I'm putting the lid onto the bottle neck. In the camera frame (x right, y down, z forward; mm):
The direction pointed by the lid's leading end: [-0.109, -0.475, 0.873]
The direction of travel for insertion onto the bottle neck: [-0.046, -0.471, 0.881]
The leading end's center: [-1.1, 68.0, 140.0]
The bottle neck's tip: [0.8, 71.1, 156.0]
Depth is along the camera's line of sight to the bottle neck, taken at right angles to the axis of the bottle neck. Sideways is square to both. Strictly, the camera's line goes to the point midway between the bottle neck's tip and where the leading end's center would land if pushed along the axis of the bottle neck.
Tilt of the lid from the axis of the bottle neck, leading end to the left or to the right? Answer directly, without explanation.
left
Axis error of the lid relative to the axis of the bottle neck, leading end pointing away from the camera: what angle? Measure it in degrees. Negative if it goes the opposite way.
-1
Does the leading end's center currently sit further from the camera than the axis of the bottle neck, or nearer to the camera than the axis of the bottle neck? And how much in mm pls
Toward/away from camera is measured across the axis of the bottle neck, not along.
nearer, 10.4 mm
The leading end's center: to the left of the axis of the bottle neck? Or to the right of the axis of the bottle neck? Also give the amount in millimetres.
left, 2.2 mm
